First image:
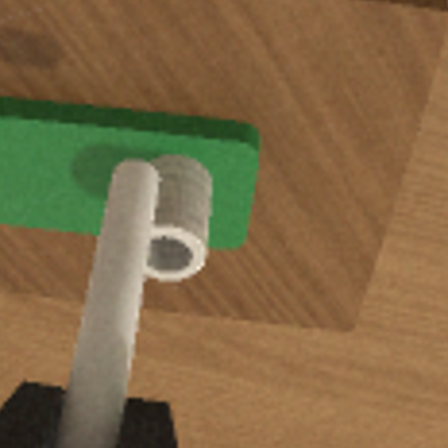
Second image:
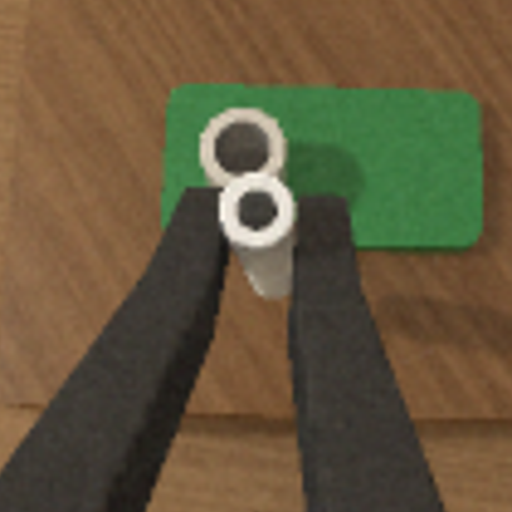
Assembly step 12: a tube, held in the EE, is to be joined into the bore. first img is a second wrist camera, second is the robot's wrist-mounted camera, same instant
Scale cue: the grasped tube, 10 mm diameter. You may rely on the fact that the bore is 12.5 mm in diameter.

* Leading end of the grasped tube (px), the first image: (136, 178)
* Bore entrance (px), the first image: (166, 255)
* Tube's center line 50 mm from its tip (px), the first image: (103, 355)
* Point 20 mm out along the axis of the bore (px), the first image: (157, 319)
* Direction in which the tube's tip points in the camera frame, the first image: [0.12, -0.66, 0.74]
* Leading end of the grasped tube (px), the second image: (273, 274)
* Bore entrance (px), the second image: (242, 148)
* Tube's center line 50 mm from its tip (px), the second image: (266, 246)
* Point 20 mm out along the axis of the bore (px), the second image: (237, 121)
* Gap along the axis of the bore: 5.0 mm
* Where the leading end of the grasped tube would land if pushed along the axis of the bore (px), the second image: (274, 278)
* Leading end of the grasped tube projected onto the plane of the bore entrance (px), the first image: (138, 162)

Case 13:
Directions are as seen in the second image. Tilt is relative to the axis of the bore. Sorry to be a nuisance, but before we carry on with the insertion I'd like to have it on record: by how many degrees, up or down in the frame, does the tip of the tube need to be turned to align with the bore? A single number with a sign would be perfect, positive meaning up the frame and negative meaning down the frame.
-4°

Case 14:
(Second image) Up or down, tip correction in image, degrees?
Down 4°

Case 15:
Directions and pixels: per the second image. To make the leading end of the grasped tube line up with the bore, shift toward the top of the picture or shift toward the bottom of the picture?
Up

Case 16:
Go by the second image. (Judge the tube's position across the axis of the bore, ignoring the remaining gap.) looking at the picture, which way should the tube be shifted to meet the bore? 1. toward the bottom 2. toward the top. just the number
2
